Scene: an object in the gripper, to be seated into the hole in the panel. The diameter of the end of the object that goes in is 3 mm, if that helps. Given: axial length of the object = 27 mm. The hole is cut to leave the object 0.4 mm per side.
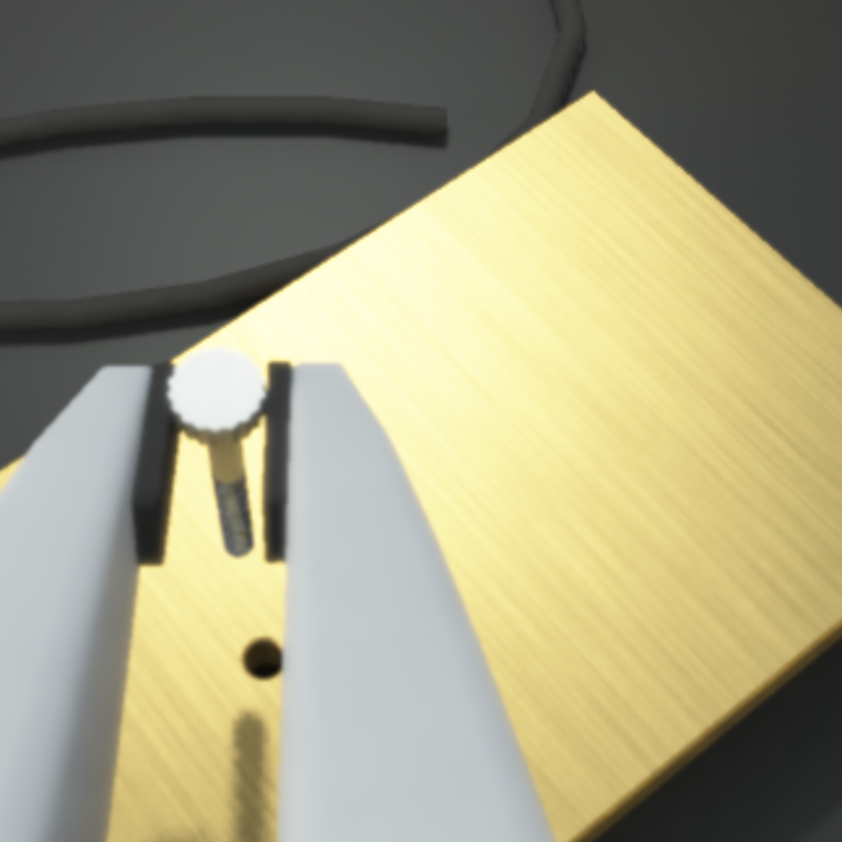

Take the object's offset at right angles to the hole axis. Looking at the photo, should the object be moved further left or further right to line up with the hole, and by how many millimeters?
Further right, 0.9 mm
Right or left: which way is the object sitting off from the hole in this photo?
left
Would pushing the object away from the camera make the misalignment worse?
Yes
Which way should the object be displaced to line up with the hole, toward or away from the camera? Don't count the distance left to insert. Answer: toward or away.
toward
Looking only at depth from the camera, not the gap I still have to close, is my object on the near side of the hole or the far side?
It's on the far side.
